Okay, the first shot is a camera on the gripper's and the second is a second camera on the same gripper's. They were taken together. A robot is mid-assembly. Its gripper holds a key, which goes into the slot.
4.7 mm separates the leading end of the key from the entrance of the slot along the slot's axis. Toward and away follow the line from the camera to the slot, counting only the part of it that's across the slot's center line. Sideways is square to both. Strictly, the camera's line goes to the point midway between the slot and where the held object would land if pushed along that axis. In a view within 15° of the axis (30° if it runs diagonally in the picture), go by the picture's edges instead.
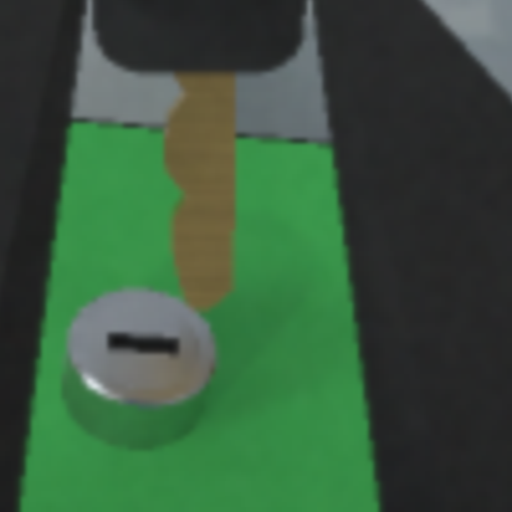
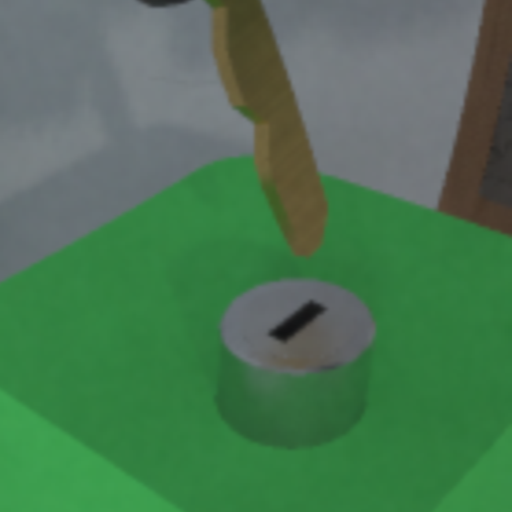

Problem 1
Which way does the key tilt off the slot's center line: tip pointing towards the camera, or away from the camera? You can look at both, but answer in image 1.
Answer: Towards
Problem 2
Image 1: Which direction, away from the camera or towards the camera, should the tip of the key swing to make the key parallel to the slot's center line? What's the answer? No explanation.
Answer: Away
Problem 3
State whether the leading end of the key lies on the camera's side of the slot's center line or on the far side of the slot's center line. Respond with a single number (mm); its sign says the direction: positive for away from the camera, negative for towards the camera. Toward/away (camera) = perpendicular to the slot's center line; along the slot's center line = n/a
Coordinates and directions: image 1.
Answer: 5
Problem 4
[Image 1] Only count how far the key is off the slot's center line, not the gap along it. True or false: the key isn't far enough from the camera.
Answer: False
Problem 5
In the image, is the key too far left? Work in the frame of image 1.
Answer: No
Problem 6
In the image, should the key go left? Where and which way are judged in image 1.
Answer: Yes
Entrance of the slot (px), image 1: [143, 344]
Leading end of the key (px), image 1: [199, 303]
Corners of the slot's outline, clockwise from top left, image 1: [108, 332], [178, 338], [178, 355], [108, 349]
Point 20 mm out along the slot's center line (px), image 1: [165, 238]
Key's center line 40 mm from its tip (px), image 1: [199, 13]
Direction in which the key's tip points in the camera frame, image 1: [0.00, 0.94, 0.33]
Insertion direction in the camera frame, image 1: [-0.15, 0.82, 0.55]
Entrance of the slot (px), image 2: [297, 321]
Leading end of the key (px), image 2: [308, 250]
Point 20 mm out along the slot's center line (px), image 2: [302, 150]
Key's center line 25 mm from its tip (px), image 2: [243, 45]
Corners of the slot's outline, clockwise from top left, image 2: [265, 334], [310, 300], [328, 308], [284, 343]
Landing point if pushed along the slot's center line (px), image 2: [306, 287]
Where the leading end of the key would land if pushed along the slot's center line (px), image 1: [193, 326]
